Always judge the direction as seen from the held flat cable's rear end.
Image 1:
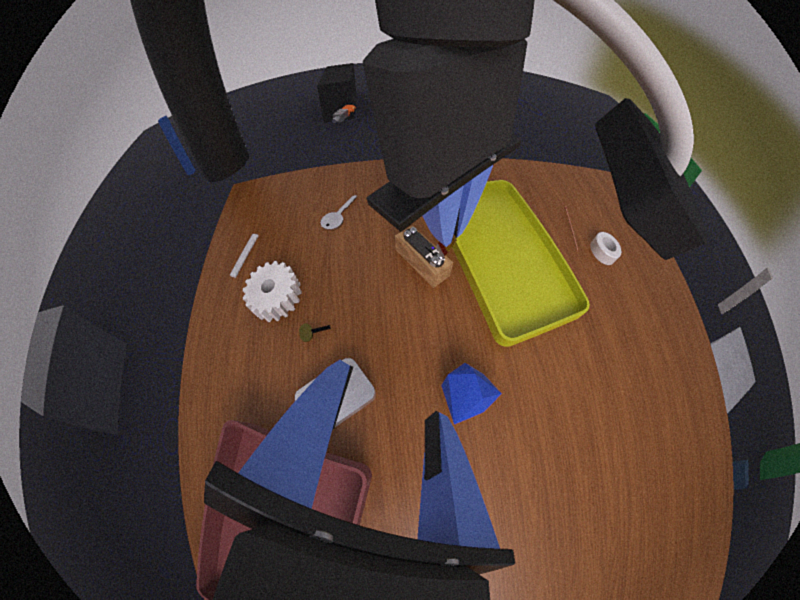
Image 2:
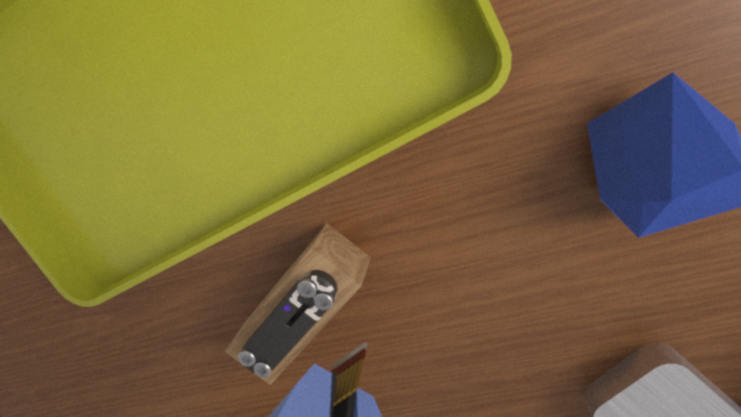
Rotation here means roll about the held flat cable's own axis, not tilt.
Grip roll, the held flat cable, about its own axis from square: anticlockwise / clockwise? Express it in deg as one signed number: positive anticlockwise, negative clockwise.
-18.8

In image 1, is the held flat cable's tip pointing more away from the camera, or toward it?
away

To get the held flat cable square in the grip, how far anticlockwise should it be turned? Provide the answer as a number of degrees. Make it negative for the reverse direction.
18.8
